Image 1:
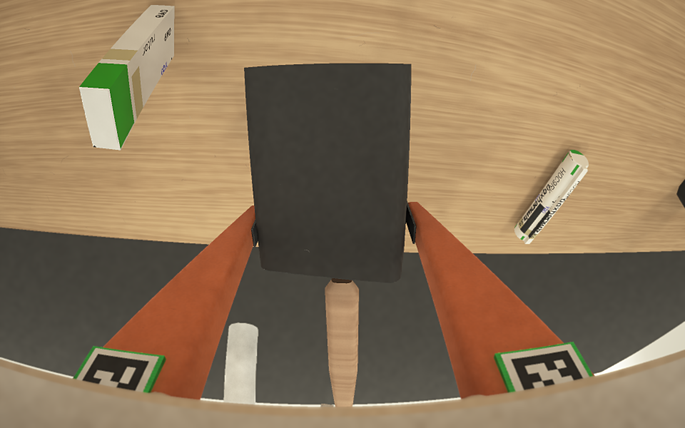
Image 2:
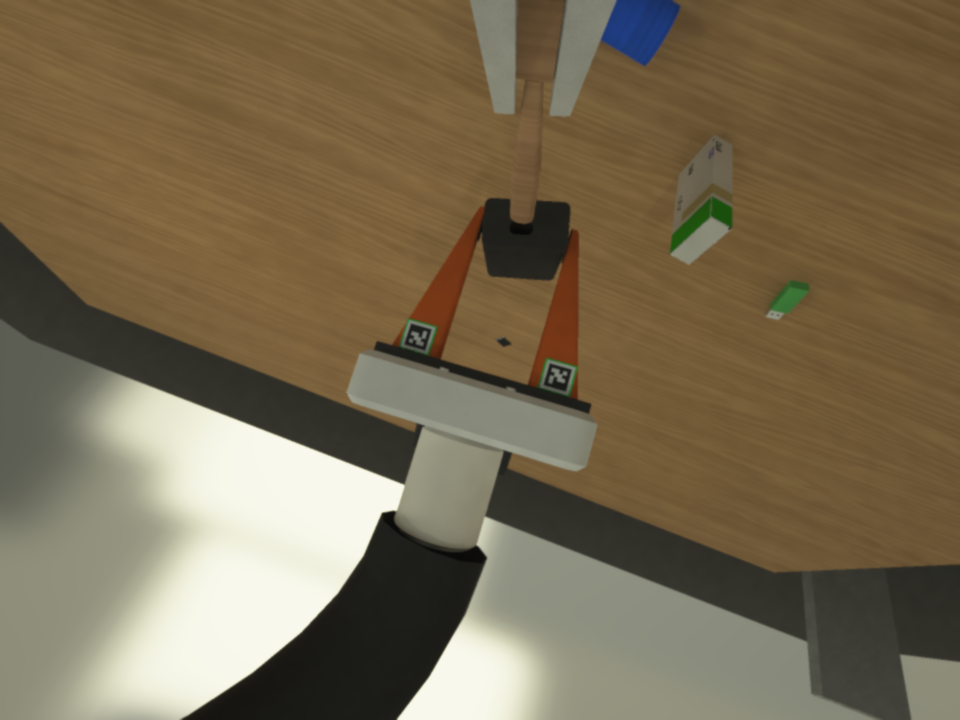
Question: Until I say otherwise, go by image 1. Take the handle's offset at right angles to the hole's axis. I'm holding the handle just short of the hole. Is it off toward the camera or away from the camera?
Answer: It's off away from the camera.

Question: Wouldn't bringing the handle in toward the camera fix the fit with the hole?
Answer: Yes

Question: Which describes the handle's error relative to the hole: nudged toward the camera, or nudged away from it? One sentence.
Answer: It's nudged away from the camera.

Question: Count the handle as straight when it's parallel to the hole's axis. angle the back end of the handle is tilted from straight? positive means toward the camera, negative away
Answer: -3.1°

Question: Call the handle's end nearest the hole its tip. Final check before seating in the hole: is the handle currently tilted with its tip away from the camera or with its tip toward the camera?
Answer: It is tilted with its tip 3.1° toward the camera.

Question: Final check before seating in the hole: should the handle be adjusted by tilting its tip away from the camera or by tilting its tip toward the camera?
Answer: It should be adjusted by tilting its tip 3.1° away from the camera.

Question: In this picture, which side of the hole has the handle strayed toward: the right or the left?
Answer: It has strayed toward the right.

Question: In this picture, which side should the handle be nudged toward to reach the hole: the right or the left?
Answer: It should be nudged toward the left.
